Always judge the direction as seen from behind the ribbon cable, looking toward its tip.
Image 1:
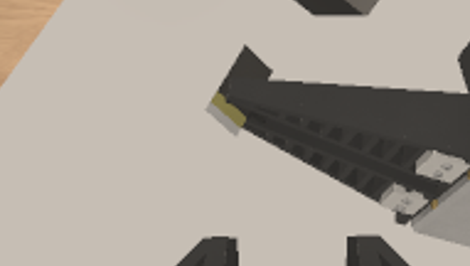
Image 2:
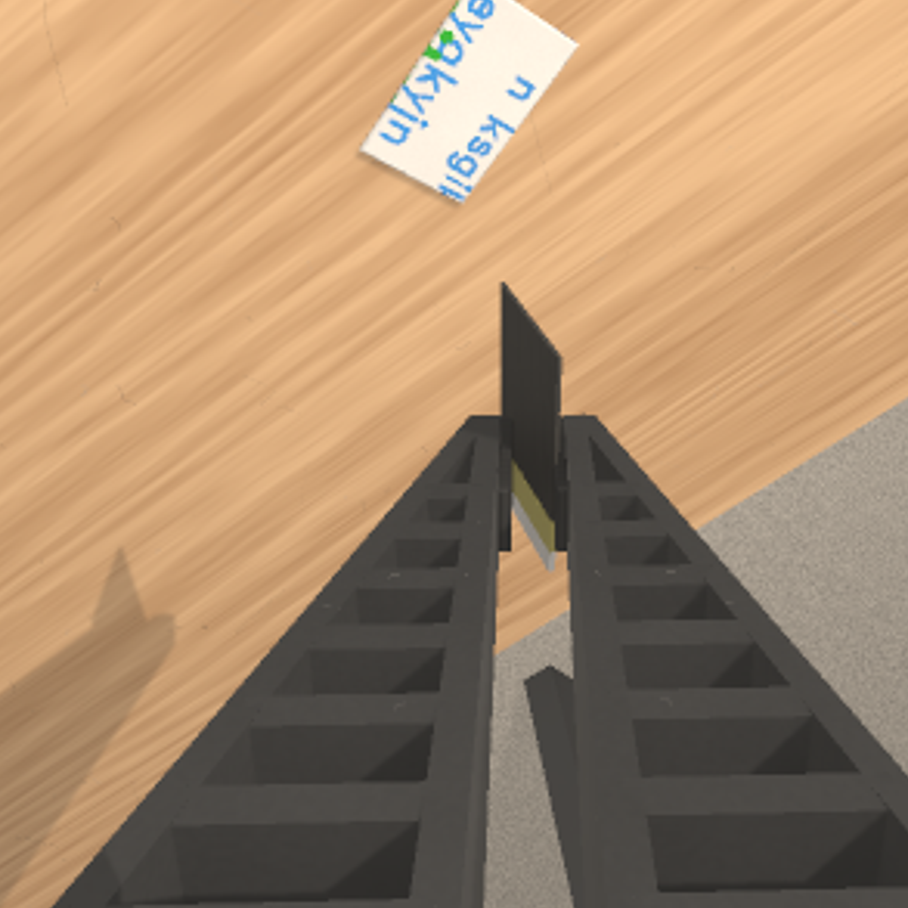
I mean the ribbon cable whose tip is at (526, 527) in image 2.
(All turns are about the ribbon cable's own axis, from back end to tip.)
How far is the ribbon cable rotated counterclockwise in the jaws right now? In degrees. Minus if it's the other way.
25

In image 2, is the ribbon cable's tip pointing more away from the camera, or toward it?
Away
